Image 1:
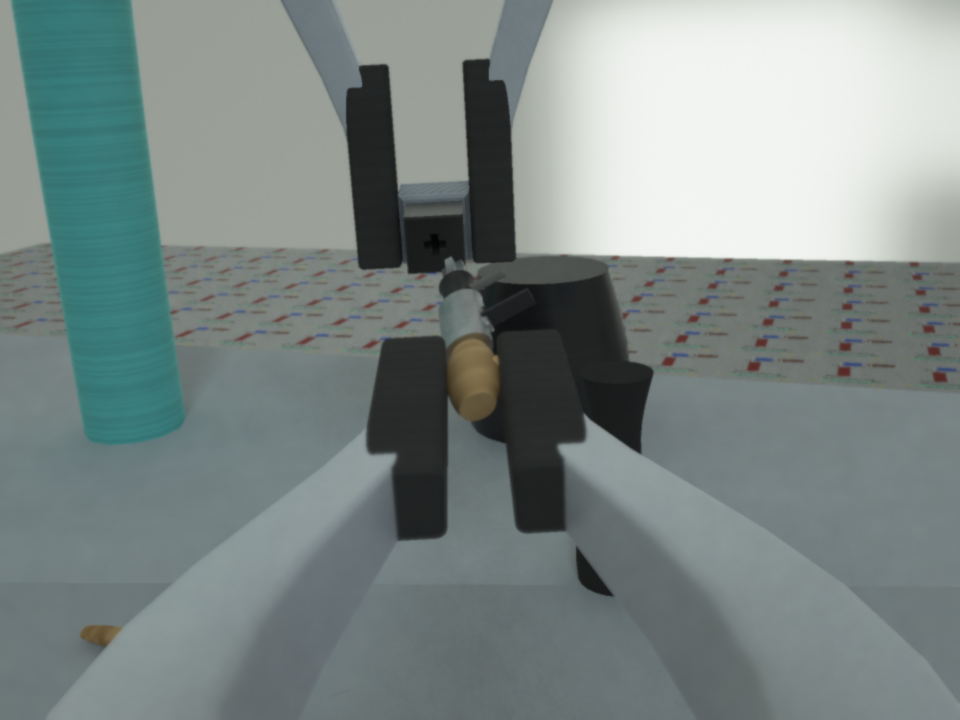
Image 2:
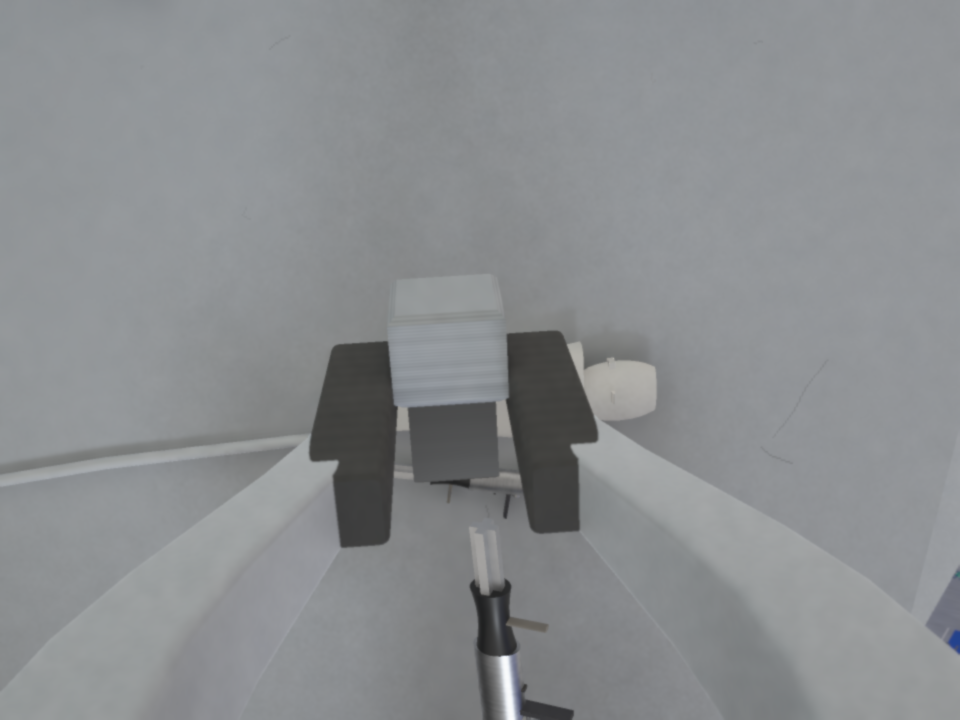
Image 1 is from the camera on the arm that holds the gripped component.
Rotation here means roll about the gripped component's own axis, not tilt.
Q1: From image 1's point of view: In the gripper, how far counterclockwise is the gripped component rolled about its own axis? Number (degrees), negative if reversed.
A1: 25
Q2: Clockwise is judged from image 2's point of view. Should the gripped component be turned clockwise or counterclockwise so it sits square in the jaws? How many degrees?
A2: counterclockwise, 25 deg
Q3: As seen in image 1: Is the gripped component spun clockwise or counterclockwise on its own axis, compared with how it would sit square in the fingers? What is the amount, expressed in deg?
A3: counterclockwise, 25 deg
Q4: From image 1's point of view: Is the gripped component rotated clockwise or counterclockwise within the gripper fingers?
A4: counterclockwise
